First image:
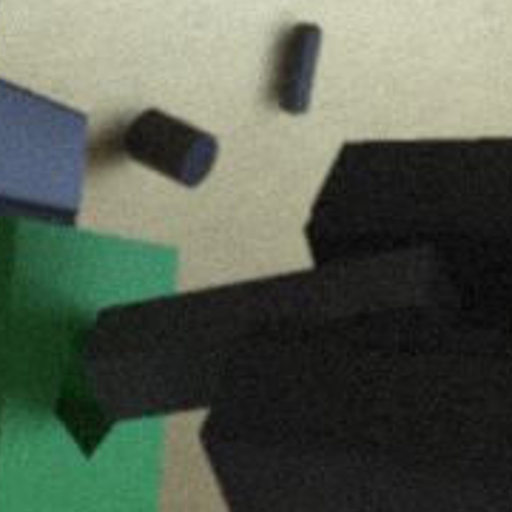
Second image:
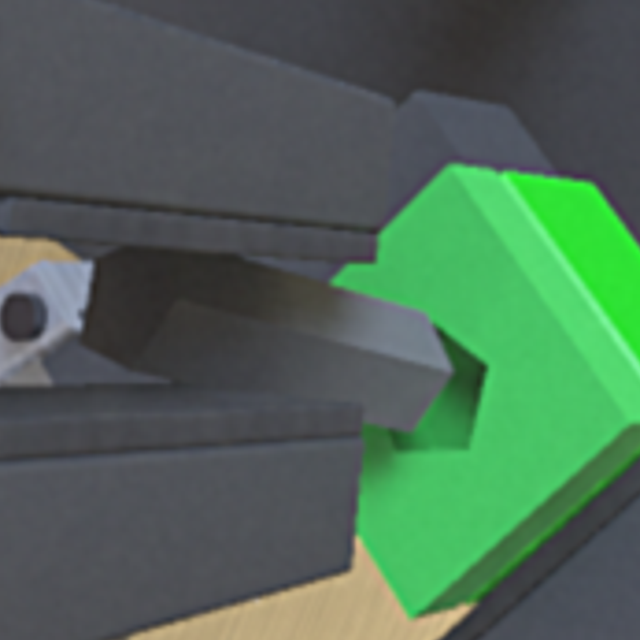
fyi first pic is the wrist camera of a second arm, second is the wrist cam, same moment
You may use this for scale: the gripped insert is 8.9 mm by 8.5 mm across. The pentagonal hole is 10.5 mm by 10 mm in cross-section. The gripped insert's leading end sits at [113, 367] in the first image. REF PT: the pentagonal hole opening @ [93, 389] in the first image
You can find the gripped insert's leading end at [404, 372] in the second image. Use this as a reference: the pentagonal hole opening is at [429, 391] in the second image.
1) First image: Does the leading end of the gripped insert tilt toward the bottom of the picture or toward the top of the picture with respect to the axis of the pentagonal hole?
down
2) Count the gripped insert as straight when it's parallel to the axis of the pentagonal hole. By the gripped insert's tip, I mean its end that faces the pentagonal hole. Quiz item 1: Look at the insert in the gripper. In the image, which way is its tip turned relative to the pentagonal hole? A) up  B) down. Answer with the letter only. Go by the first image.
B
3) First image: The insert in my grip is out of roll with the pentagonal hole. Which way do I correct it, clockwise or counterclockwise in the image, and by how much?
Counterclockwise, by 21°.
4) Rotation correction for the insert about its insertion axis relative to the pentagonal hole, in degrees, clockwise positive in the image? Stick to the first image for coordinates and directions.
-21
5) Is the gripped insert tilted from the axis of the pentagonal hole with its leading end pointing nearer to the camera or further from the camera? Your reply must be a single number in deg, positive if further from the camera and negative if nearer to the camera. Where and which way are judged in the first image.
-1
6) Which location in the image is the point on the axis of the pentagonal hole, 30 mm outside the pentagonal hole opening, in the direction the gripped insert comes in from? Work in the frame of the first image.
[464, 426]
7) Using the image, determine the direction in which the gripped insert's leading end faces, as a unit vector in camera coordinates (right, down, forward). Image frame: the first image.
[-0.90, 0.17, 0.40]
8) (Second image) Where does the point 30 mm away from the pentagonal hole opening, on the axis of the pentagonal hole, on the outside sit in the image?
[159, 407]
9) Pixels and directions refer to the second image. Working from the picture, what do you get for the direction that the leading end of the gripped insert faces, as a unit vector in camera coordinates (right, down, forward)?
[0.55, 0.25, 0.80]
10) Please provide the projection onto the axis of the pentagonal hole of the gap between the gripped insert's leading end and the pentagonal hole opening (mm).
1.6
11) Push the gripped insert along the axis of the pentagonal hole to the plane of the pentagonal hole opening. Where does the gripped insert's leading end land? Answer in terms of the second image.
[416, 371]
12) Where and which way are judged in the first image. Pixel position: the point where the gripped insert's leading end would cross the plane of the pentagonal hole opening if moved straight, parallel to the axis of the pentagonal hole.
[95, 365]
